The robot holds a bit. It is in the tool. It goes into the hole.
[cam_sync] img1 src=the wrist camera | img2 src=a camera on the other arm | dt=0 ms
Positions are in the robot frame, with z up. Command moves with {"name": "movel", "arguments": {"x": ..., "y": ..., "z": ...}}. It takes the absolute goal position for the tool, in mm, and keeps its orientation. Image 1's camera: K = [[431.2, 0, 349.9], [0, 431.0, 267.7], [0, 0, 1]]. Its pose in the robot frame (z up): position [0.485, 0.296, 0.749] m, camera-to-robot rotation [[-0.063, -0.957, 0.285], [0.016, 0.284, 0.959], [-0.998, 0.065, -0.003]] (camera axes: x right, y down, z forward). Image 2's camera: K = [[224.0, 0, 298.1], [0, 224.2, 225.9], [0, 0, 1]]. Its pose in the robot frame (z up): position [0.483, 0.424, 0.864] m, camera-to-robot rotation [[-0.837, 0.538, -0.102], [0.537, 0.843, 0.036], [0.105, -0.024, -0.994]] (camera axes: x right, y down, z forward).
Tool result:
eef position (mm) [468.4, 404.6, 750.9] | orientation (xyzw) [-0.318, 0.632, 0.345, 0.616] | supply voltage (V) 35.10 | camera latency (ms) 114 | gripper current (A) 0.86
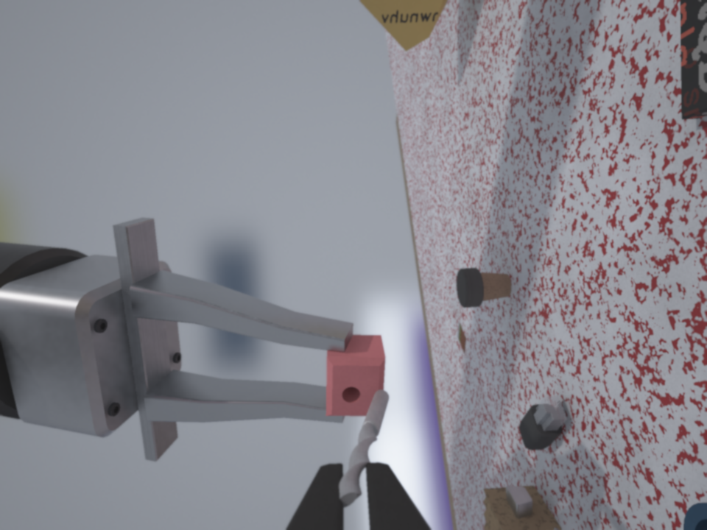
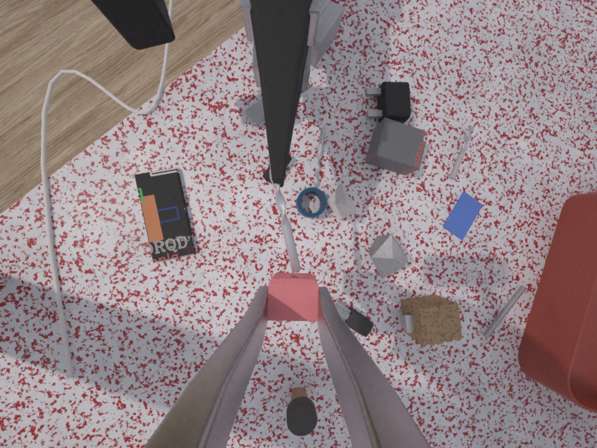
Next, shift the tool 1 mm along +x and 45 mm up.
{"name": "movel", "arguments": {"x": 469.4, "y": 404.6, "z": 795.9}}
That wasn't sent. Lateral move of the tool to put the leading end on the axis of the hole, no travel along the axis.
{"name": "movel", "arguments": {"x": 469.0, "y": 404.2, "z": 761.2}}
